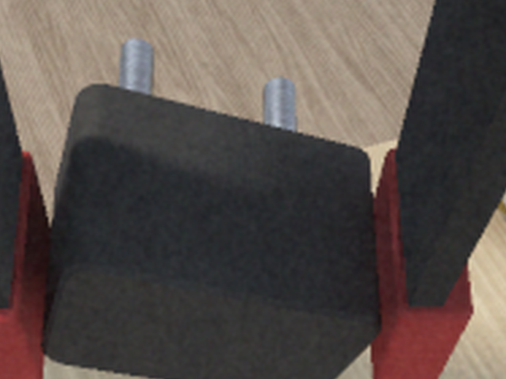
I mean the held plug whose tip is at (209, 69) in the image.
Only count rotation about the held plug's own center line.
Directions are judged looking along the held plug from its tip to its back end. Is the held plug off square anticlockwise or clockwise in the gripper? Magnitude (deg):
18° anticlockwise
